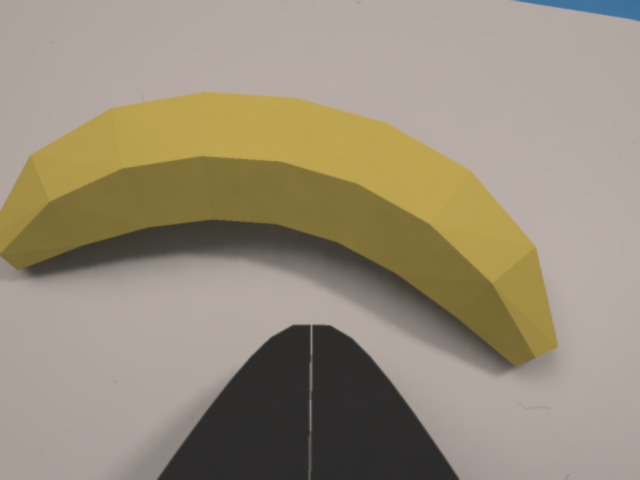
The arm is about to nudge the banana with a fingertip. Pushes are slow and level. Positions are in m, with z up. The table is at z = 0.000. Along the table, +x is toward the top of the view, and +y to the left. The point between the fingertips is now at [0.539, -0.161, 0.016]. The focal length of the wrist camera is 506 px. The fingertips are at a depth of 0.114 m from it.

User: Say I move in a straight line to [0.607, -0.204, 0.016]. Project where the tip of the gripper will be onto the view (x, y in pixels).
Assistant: [467, 104]

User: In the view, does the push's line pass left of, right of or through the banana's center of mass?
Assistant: Right of it

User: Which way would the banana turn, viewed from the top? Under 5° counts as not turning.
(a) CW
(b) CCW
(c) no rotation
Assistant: b
